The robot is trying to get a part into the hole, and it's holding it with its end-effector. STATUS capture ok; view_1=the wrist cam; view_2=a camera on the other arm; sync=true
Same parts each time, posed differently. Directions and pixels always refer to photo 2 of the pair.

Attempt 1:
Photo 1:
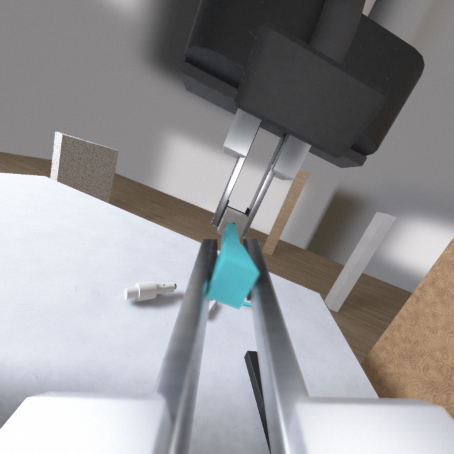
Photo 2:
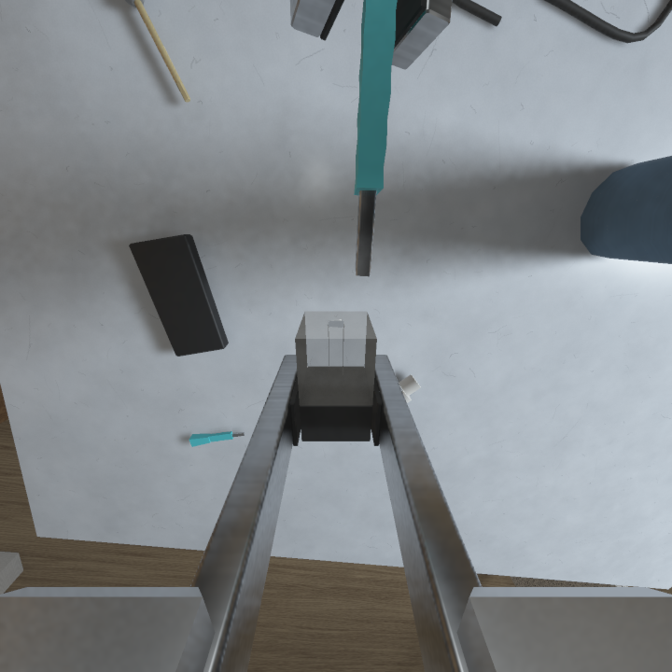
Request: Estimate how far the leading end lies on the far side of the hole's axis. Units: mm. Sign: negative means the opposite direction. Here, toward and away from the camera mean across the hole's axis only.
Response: -1.5

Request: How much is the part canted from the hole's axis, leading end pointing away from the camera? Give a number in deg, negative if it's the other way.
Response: -1.7
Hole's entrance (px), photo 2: (335, 323)

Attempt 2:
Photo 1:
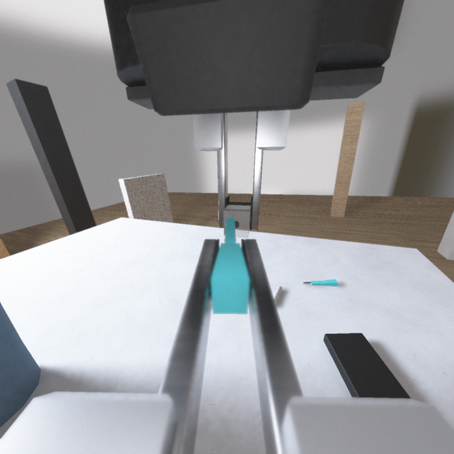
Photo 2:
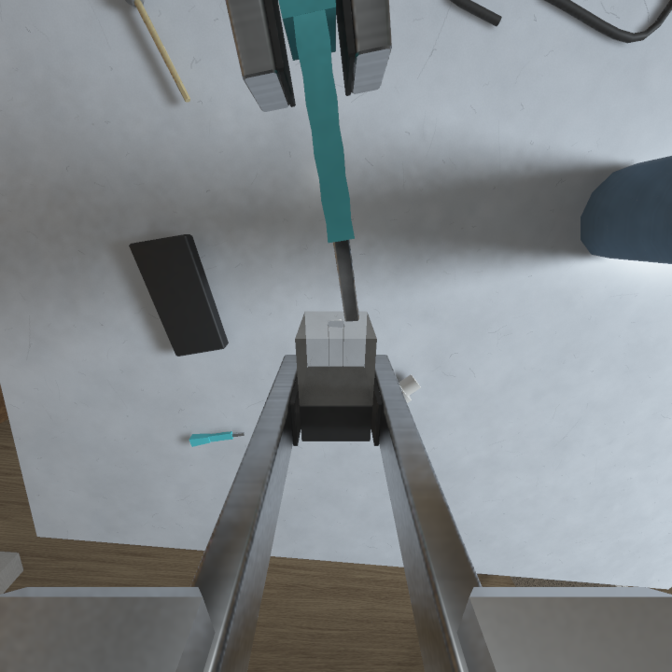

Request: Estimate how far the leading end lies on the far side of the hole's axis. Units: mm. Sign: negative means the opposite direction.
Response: -5.4

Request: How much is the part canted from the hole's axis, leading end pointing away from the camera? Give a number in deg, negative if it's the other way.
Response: -2.0
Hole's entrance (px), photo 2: (335, 323)

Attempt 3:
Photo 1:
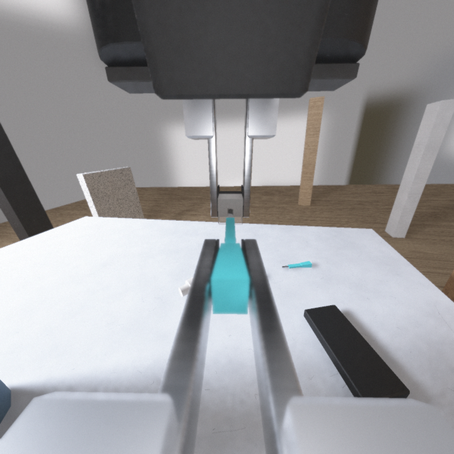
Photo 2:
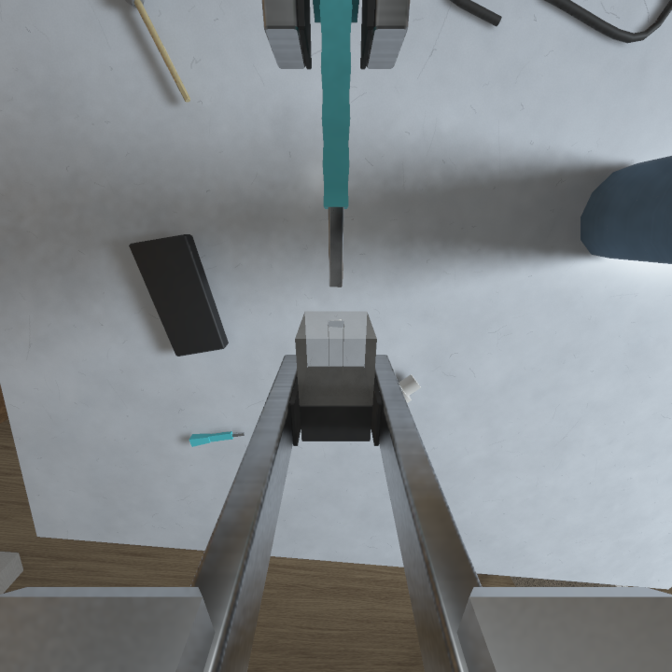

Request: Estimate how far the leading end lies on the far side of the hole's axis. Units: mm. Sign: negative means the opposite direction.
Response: 0.0

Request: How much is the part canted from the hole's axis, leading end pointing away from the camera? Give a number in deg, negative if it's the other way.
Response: 0.0
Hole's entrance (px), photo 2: (335, 323)

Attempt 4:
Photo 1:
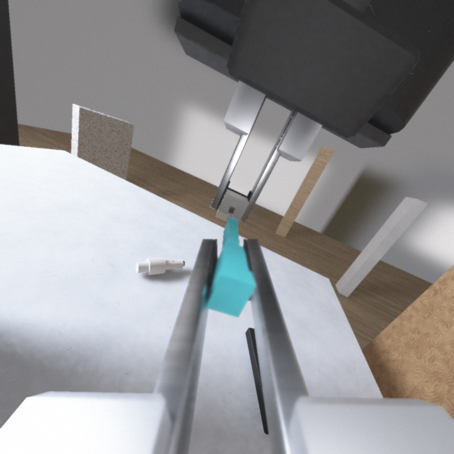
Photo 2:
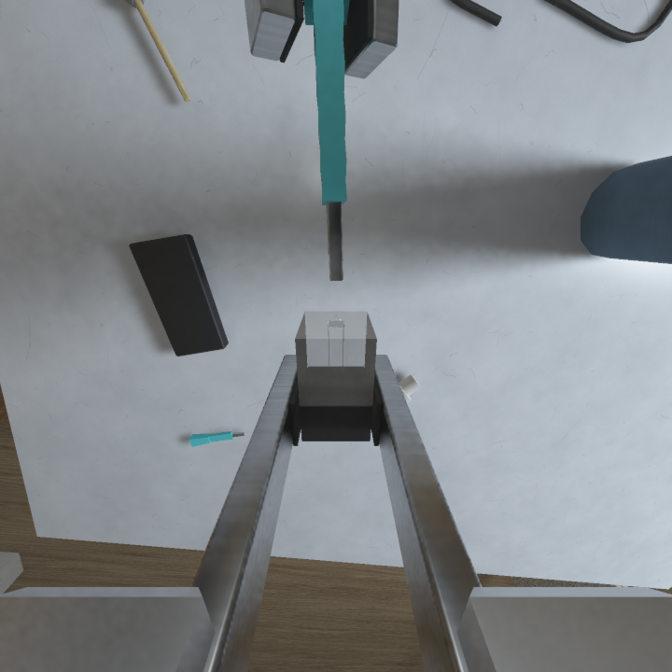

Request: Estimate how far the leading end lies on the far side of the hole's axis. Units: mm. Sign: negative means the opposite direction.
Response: 1.4

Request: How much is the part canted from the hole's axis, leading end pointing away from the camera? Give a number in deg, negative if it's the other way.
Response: -0.9
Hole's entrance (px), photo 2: (335, 323)
